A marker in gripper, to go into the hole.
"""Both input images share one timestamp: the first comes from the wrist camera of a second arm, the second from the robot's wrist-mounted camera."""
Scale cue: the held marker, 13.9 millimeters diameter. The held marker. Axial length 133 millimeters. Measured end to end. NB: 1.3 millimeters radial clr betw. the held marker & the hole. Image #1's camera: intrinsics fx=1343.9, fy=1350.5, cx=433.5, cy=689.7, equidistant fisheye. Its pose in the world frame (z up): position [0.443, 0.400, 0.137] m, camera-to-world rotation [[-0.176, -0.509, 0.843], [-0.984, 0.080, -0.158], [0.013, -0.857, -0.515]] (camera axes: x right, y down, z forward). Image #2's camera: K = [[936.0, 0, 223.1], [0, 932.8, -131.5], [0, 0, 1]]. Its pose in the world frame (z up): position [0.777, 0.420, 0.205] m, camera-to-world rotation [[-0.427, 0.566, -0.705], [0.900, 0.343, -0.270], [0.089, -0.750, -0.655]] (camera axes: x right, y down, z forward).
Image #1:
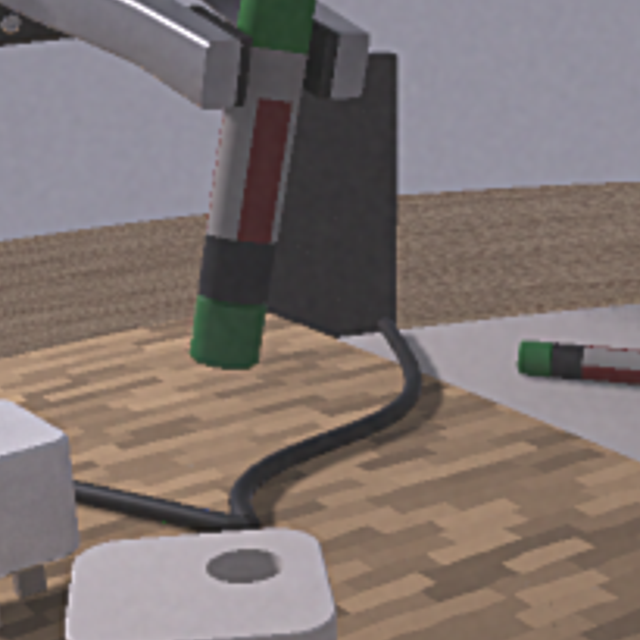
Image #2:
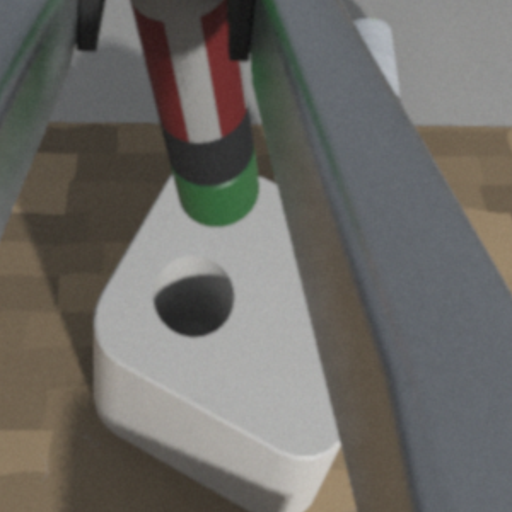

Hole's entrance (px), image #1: (245, 565)
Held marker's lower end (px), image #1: (223, 362)
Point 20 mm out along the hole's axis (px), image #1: (240, 476)
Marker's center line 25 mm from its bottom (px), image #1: (241, 237)
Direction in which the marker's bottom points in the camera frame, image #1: [-0.18, 0.89, 0.42]
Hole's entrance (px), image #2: (193, 295)
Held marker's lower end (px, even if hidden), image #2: (219, 192)
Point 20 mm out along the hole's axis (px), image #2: (201, 247)
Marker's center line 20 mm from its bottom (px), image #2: (206, 123)
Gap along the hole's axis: 43.6 mm
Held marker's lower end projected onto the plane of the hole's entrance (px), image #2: (200, 305)
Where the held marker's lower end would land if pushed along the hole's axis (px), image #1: (234, 563)
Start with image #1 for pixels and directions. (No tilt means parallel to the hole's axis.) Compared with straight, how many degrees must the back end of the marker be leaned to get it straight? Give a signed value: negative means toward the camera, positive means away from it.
-4°
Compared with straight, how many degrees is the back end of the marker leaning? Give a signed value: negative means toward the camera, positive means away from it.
+4°
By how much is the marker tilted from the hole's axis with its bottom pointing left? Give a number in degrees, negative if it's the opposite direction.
+10
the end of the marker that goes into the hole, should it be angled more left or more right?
right
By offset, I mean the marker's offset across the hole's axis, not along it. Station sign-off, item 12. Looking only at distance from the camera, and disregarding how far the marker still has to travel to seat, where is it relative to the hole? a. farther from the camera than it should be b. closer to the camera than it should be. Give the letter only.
a
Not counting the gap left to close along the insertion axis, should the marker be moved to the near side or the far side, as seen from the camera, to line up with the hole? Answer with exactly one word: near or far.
near
